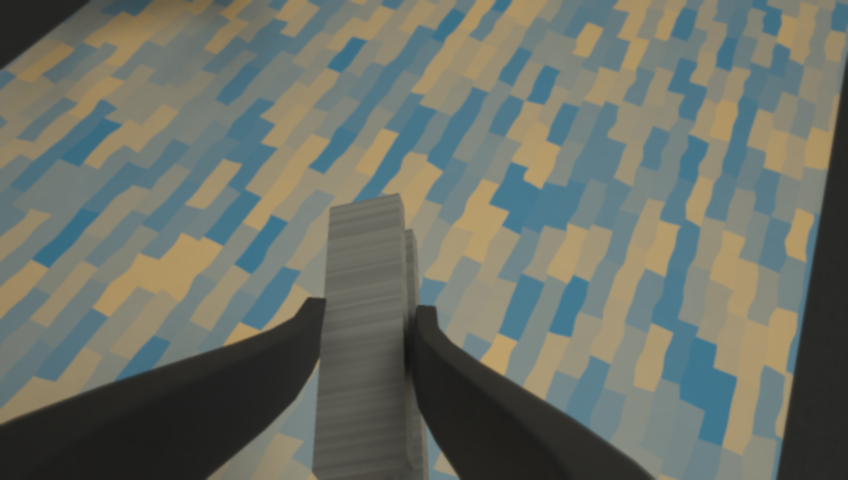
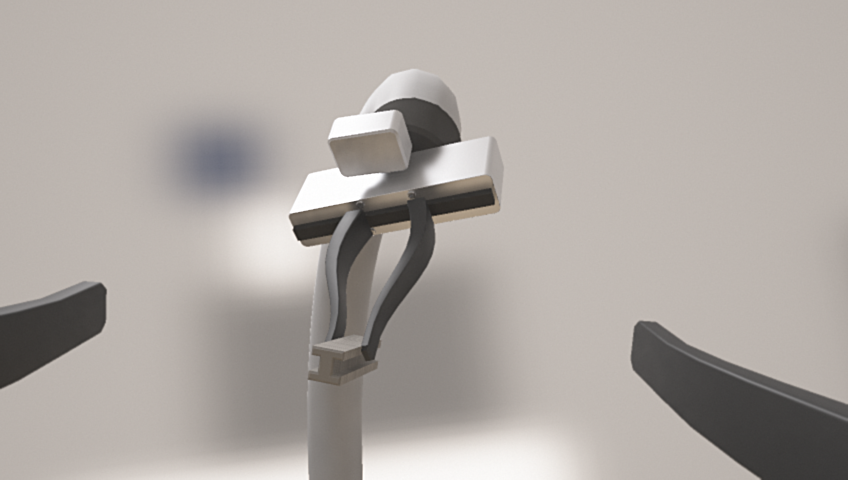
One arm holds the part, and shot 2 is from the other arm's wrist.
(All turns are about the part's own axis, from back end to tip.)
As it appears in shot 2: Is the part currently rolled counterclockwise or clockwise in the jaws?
clockwise
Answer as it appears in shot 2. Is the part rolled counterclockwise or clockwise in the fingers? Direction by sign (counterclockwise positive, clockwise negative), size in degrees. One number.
-17
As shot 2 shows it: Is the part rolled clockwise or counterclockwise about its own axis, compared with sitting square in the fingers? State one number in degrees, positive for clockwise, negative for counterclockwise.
17
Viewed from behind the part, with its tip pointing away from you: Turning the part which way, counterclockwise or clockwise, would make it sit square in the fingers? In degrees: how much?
17° clockwise
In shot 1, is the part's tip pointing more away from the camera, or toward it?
away
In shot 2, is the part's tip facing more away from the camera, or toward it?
toward
